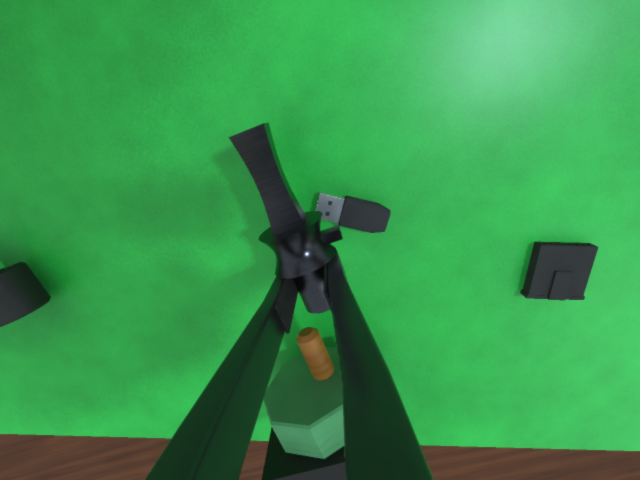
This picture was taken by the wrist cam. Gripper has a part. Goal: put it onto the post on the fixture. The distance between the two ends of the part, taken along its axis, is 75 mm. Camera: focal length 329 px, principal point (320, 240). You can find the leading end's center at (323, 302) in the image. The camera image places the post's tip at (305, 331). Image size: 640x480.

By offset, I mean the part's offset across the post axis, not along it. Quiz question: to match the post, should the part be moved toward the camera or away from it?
Away from it
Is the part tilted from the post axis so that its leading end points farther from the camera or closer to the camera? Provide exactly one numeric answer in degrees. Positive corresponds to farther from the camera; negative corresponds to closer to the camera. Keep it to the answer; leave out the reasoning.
+2
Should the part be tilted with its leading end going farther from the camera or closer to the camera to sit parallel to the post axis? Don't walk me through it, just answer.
closer
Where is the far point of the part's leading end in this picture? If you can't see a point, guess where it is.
(319, 295)
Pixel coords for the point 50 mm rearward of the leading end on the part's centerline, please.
(277, 195)
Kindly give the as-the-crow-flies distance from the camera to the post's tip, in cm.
15.1 cm
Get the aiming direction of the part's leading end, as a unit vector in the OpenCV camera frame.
[0.35, 0.88, 0.33]
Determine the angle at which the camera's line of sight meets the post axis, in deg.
60°
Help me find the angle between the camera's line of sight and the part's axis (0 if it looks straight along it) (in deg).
61°
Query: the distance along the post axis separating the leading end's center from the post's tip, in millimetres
11 mm
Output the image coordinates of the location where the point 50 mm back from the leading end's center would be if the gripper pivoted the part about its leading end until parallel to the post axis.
(278, 193)
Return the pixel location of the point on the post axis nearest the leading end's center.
(296, 311)
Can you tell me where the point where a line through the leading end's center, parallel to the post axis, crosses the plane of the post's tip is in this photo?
(331, 323)
